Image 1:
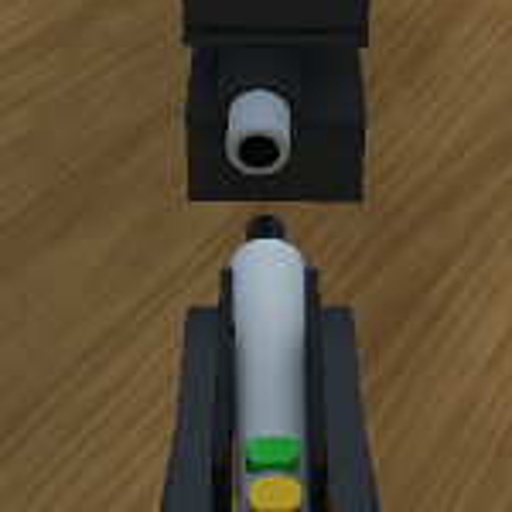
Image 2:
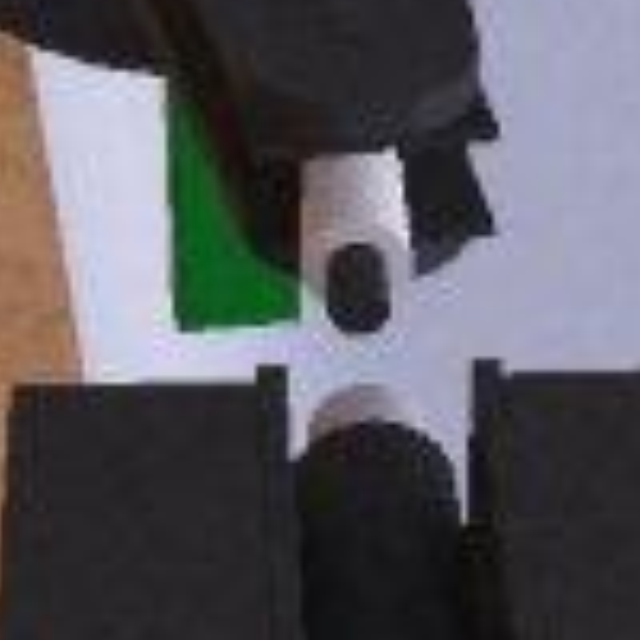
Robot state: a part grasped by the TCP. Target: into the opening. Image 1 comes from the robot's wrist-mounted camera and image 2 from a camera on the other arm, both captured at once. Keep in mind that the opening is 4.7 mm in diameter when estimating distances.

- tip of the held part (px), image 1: [265, 229]
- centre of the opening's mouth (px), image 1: [258, 151]
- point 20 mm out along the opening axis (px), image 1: [253, 298]
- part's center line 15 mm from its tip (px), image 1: [269, 354]
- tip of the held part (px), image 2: [359, 312]
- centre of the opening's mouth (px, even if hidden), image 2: [365, 428]
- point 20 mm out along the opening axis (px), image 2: [349, 255]
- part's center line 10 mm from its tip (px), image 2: [354, 226]
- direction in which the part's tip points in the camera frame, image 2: [0.00, 0.64, -0.77]
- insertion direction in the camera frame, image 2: [0.02, 0.61, -0.79]
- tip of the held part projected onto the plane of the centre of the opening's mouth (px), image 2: [368, 415]
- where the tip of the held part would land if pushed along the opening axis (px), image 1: [267, 150]
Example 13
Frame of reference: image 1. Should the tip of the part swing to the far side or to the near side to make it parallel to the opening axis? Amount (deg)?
1° to the near side
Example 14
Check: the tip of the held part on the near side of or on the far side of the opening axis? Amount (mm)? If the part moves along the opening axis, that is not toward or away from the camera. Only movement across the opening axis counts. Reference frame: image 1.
0 mm
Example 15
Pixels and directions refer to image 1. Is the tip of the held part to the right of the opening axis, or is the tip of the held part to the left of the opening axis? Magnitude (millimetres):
1 mm right
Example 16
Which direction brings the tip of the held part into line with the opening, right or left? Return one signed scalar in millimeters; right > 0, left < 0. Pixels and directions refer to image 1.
-1
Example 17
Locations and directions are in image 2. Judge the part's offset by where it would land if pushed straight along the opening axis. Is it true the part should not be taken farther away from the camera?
No
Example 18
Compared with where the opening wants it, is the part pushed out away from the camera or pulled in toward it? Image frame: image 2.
Pulled in
